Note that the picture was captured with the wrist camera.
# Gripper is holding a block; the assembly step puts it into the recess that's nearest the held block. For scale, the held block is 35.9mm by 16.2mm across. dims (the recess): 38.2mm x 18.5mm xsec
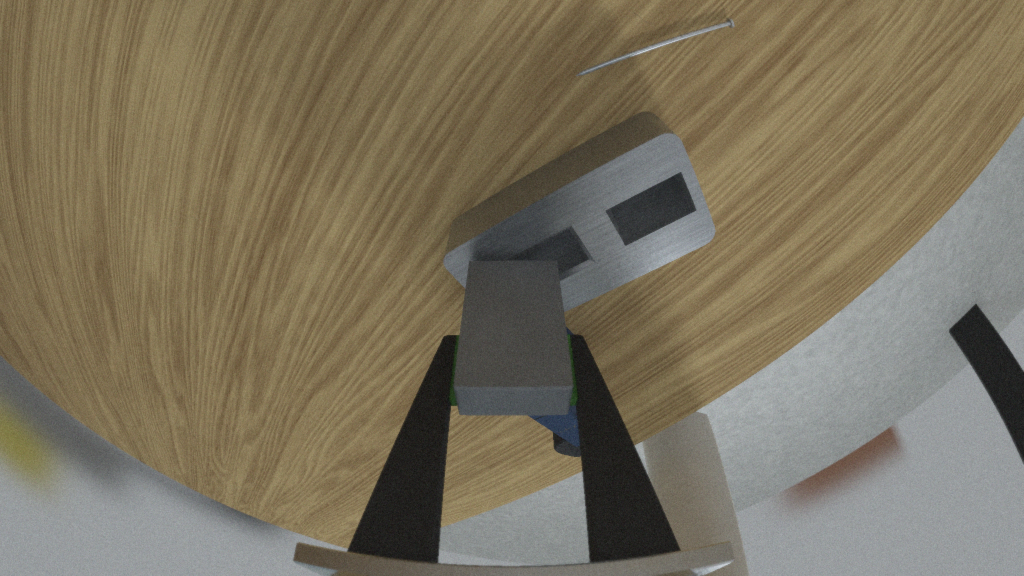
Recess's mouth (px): (540, 267)
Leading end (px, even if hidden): (513, 274)
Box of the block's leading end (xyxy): [471, 261, 554, 288]
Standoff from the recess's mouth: 3 mm
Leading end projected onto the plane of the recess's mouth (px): (513, 270)
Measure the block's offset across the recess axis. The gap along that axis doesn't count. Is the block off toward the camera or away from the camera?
away from the camera
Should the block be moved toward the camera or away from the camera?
toward the camera
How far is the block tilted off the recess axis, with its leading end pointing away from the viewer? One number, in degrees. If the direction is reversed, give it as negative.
0.0
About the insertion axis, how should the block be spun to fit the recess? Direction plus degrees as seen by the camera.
CCW 33.5°
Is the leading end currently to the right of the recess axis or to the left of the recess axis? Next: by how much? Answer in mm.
Left, 12 mm
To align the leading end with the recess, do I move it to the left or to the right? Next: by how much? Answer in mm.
Right, 12 mm
